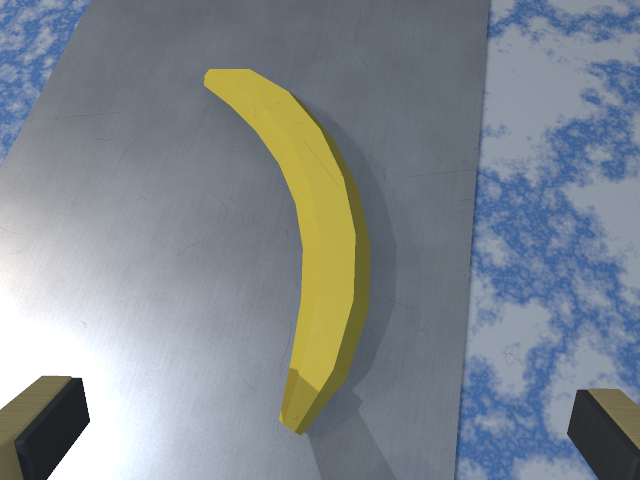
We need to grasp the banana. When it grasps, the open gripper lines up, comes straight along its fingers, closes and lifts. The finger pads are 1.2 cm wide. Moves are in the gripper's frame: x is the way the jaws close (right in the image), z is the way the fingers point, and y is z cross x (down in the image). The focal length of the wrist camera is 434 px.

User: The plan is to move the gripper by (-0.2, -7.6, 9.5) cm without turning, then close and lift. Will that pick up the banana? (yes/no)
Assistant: no
